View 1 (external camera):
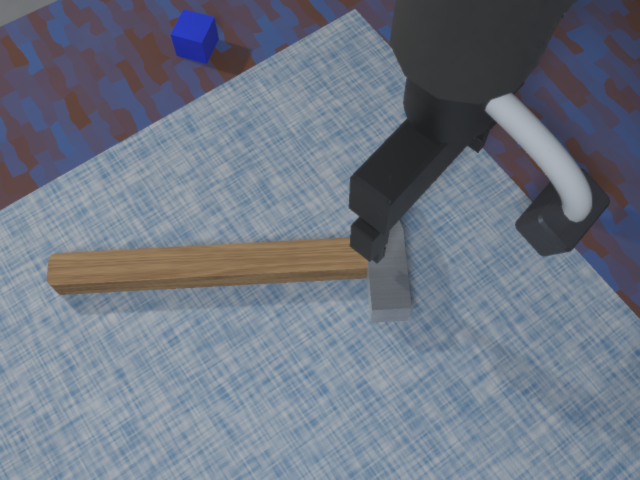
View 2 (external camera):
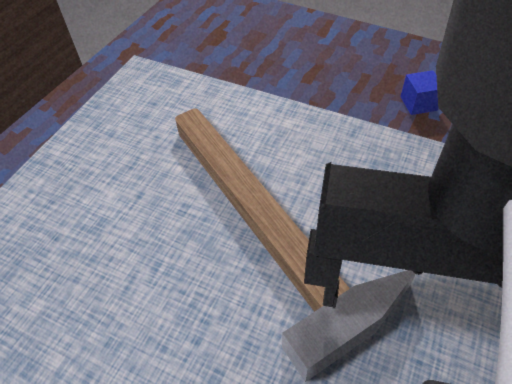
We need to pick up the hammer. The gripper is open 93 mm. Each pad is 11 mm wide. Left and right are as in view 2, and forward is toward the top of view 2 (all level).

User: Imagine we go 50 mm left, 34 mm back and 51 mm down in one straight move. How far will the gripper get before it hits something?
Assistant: About 22 mm
